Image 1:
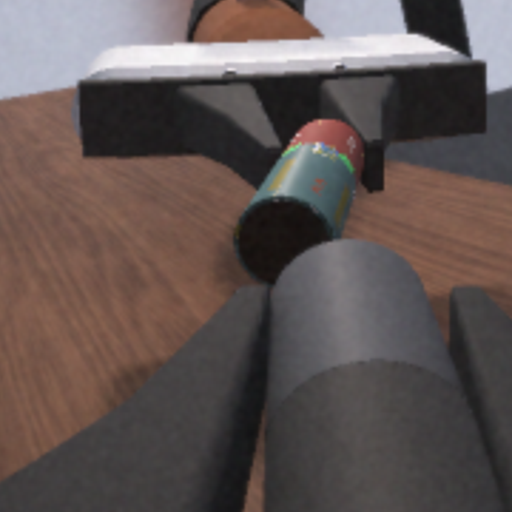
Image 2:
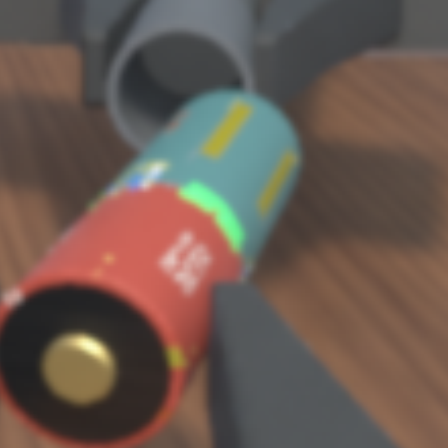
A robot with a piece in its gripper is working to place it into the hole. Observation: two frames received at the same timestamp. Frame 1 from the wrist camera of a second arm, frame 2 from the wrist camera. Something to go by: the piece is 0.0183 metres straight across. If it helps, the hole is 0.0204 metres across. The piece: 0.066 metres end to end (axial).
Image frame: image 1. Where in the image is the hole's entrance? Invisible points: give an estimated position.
[348, 311]
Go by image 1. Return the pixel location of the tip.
[283, 244]
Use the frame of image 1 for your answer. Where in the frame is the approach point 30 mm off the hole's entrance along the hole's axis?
[337, 242]
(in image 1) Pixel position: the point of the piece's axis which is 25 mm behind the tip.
[304, 203]
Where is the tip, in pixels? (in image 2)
[232, 156]
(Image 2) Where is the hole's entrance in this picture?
[180, 94]
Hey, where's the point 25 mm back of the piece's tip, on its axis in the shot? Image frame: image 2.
[188, 218]
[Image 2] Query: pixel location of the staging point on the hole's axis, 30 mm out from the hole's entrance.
[162, 150]
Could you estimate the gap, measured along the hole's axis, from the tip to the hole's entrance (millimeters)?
30.7
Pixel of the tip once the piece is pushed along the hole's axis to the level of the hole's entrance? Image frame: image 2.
[240, 97]
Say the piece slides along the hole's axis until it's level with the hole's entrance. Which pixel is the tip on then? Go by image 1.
[283, 315]
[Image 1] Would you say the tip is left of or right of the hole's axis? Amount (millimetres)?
9.3 mm left
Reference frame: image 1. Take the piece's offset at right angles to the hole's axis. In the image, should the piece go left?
No
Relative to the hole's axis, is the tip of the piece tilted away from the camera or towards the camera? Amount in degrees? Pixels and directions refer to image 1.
0.7° towards
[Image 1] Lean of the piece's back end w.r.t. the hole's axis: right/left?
Right
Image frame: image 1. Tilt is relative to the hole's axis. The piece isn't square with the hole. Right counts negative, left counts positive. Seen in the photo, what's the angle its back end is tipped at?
-9.3°
